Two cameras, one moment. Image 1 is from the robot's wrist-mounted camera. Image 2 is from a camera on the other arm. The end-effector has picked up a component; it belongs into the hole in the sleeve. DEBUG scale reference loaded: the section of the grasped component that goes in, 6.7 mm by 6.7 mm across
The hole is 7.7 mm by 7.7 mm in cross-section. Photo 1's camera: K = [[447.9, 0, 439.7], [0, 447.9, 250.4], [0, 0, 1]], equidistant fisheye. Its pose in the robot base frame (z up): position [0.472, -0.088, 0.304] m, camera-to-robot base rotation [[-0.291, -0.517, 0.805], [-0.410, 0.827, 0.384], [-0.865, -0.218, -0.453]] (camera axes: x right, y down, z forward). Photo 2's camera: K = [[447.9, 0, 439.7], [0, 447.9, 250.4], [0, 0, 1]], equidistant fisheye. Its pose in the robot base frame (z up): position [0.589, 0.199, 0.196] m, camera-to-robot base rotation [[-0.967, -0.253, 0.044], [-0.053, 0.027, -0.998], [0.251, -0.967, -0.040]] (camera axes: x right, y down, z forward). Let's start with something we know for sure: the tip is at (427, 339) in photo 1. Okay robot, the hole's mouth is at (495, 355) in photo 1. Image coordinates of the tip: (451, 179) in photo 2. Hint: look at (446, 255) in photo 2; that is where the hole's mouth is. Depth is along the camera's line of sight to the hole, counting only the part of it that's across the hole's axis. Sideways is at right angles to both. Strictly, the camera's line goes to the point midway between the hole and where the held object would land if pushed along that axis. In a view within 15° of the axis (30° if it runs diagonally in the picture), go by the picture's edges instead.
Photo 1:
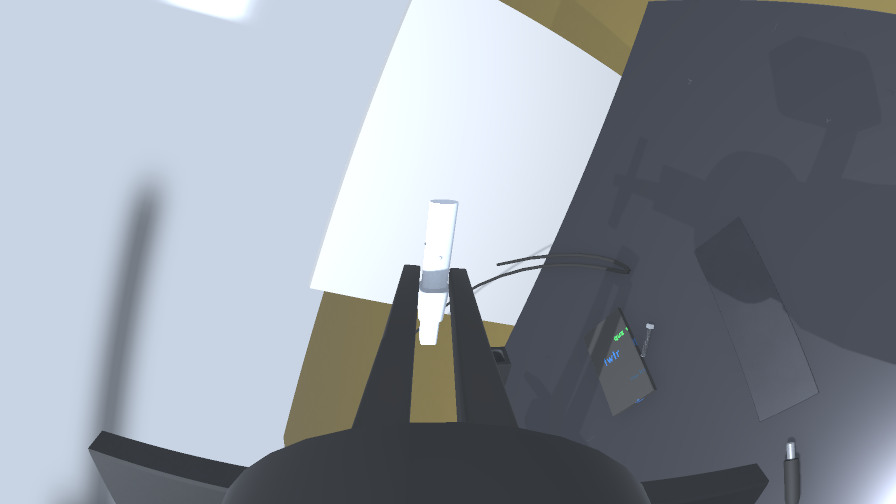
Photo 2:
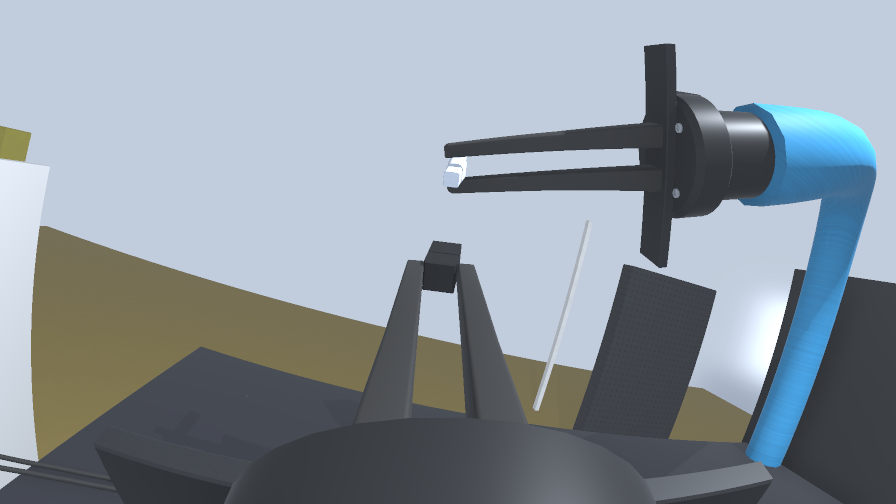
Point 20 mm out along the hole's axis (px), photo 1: (504, 320)
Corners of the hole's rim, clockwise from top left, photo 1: (484, 350), (501, 349), (505, 361), (488, 362)
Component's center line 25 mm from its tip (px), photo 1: (433, 290)
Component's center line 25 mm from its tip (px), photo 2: (456, 169)
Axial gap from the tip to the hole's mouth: 9.1 mm
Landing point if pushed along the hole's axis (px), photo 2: (448, 183)
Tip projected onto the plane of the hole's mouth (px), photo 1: (425, 355)
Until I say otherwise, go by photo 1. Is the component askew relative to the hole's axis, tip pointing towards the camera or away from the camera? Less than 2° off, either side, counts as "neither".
neither
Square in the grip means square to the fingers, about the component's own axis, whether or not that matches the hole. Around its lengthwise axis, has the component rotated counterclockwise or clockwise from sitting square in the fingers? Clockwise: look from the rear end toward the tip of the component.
Counterclockwise
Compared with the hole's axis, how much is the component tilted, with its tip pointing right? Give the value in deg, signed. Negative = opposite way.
0
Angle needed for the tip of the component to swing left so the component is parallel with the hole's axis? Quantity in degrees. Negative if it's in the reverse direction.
0
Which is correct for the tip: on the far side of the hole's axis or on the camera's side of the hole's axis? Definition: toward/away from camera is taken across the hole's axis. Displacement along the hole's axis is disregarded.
Camera's side
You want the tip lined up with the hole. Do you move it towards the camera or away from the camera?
Away
